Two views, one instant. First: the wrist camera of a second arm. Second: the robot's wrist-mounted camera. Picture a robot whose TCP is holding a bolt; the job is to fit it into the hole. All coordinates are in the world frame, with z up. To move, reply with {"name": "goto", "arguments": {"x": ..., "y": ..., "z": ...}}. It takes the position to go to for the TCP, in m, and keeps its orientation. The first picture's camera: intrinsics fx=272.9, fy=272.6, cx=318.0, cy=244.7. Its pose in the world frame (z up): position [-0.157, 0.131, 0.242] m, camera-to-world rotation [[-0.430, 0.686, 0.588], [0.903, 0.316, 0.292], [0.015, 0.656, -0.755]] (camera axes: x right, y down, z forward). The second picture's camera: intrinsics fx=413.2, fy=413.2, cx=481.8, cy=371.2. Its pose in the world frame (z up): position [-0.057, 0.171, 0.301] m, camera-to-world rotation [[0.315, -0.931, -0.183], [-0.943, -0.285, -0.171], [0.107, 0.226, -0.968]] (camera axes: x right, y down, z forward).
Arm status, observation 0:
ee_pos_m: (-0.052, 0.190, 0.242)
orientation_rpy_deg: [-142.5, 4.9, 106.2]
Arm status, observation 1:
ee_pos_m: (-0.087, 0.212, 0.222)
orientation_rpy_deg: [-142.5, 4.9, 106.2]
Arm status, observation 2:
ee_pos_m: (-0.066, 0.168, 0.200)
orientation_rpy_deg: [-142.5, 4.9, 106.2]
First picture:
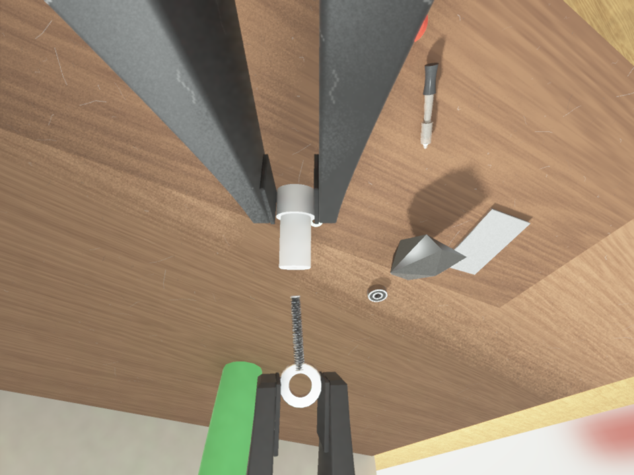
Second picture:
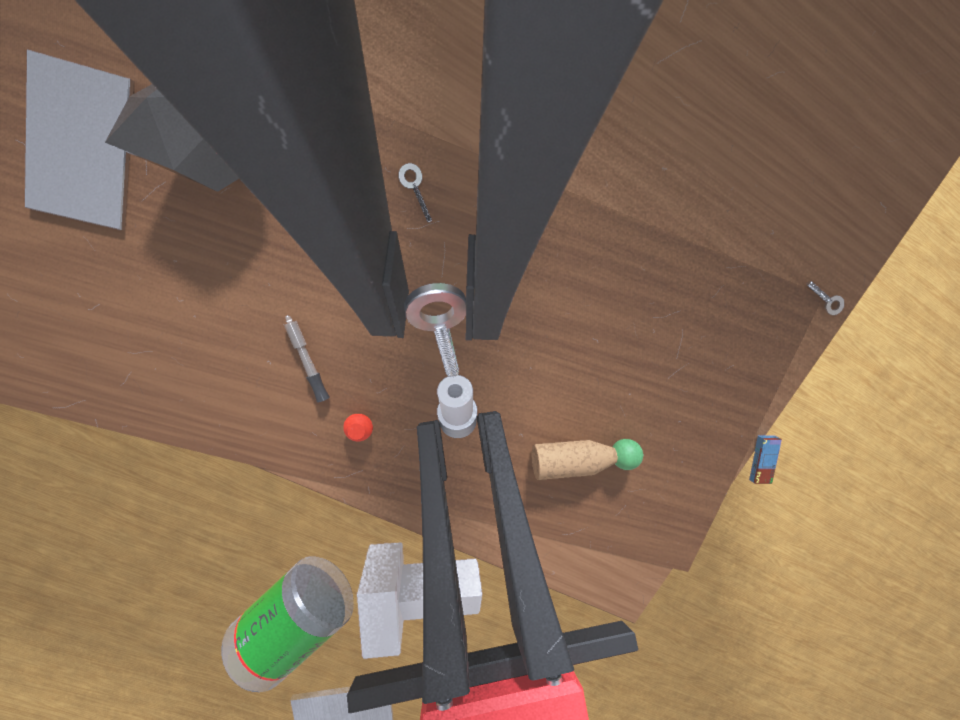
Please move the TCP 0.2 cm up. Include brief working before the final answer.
Now at (-0.066, 0.168, 0.200)
Move by (0.000, 0.000, 0.002)
x: -0.066 + 0.000 = -0.066
y: 0.168 + 0.000 = 0.168
z: 0.200 + 0.002 = 0.202
Answer: {"name": "goto", "arguments": {"x": -0.066, "y": 0.168, "z": 0.202}}
